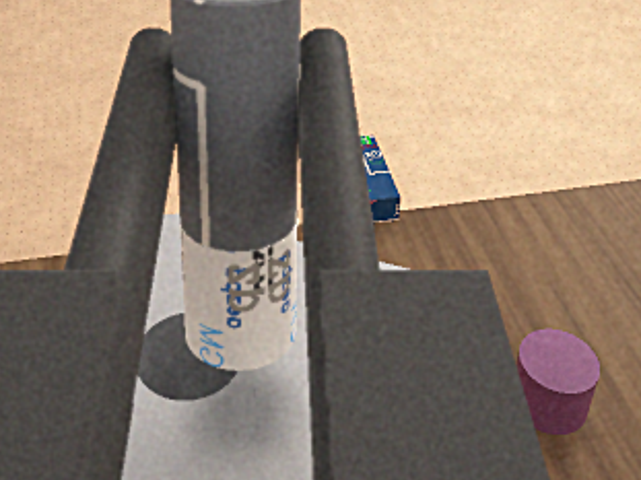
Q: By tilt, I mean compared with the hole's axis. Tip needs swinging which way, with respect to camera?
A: Away from the camera.
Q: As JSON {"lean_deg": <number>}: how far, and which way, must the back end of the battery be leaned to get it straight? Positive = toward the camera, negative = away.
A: {"lean_deg": 8.3}
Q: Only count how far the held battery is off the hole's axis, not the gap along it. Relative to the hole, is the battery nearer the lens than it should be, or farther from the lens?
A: Nearer
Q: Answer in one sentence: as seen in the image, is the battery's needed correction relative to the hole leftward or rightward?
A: Its needed correction is leftward.
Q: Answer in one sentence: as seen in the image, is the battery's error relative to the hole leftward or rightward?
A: Its error is rightward.
